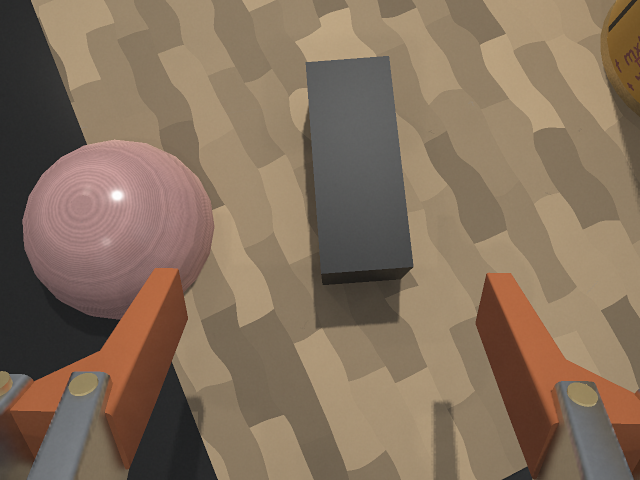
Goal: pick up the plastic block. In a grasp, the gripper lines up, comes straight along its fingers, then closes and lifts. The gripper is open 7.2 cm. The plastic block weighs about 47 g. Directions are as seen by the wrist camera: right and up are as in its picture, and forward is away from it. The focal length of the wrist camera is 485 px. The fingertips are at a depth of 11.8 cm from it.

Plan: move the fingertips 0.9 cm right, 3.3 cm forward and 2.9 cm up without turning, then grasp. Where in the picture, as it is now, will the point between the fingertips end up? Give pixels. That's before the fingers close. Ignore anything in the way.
(358, 191)

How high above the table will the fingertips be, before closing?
2.6 cm

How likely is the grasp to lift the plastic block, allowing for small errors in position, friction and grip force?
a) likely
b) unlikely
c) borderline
a

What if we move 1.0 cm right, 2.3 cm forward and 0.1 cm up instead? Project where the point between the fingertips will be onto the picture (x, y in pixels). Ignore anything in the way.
(362, 284)

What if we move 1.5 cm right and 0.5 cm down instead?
(392, 315)

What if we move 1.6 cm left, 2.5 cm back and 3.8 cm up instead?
(248, 111)

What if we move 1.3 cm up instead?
(331, 241)
